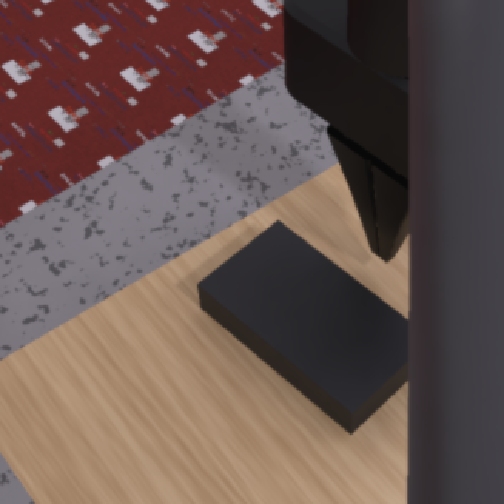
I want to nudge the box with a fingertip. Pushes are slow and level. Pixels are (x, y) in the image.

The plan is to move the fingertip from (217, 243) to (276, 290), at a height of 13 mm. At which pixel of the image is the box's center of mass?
(313, 322)

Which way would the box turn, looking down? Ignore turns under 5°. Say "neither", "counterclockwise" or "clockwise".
neither
